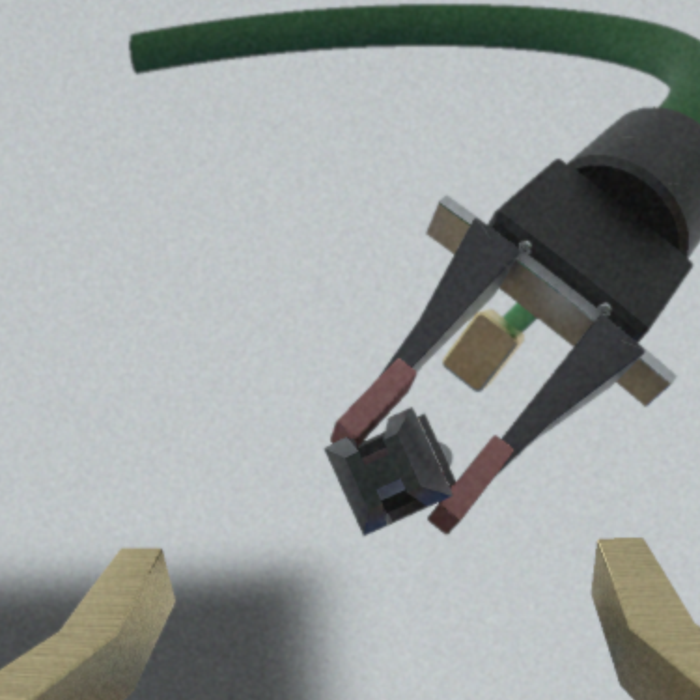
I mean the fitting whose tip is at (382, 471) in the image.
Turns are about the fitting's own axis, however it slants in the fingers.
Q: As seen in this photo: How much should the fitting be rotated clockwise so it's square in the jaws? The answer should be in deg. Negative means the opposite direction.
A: -26.7
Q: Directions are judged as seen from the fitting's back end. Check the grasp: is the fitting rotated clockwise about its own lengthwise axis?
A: no
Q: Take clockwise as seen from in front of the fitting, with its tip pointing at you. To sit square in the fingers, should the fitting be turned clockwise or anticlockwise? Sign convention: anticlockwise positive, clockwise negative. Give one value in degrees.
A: 26.7
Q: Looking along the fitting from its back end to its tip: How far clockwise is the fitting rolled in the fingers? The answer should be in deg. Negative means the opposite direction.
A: -26.7
